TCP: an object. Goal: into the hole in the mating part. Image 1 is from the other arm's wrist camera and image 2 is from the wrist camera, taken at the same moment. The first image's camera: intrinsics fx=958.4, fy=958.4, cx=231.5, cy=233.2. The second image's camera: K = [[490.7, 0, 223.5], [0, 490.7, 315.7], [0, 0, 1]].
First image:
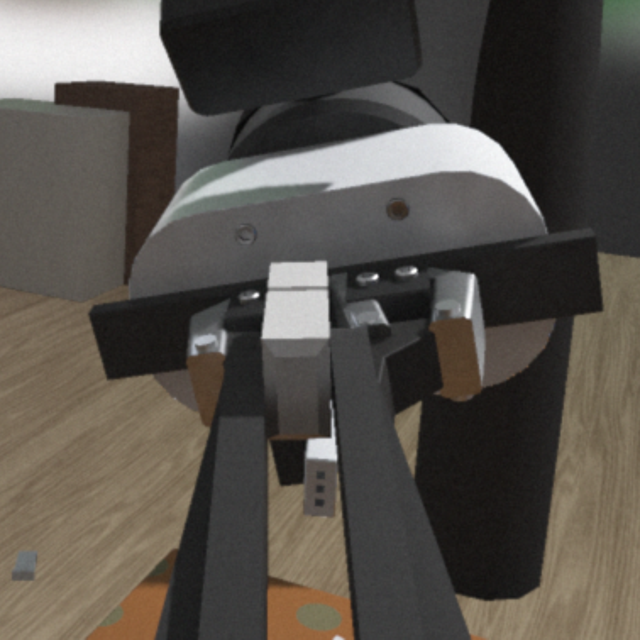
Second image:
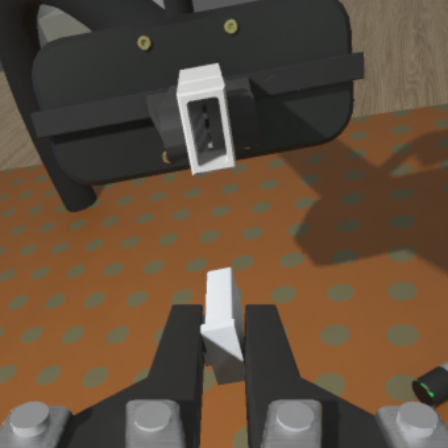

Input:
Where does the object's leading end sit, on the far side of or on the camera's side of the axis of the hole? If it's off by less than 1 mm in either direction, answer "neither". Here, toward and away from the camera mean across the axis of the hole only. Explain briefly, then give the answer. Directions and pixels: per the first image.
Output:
The first image: tip at (320, 489), hole at (300, 304)
The second image: tip at (225, 290), hole at (208, 133)
Let g be the gap along the axis, d the offset away from the first image's camera, and s the offset to the right in the first image
s ≈ 3.1 mm
In the first image it looks -28.2 mm out along the axis: 0.39 g - 0.92 d + 0.03 s = -28.2
In the second image it looks 30.2 mm out along the axis: 0.24 g + 0.96 d + 0.11 s = 30.2
Solving: g = 0.5 mm, d = 31.0 mm
Final answer: Far side
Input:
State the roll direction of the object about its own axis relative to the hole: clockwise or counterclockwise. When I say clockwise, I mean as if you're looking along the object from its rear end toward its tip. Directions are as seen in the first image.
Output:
Counterclockwise
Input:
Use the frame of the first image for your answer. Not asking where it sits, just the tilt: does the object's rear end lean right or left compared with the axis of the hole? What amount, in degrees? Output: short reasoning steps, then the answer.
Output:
Tip at (320, 489)
10 mm back along its center line: (322, 453)
If it were straight, that would be at (319, 454)
The difference has a component of 3.1 px right
At about 6.12 px/mm, that's 3.1 / 6.12 = 0.5 mm
Its rear end leans asin(0.5 / 10) = 3° that way, so its tip points left
Final answer: 3° right
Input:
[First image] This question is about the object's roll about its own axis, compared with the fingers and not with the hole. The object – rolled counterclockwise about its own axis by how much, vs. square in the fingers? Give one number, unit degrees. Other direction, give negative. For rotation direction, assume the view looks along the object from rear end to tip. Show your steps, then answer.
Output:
Across its tip, its midline runs from (303, 487) to (336, 490)
Square in the fingers, that would run from (304, 490) to (336, 487)
So it's rolled about 13° counterclockwise
Final answer: 13
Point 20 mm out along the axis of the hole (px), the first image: (301, 256)
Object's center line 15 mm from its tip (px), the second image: (225, 335)
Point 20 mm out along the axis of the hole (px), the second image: (211, 171)
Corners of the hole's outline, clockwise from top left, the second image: (185, 101), (218, 95), (228, 162), (198, 167)
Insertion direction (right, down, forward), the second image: [-0.05, -0.57, 0.82]
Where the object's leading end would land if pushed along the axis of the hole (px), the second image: (225, 290)
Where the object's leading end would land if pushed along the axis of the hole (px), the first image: (320, 490)
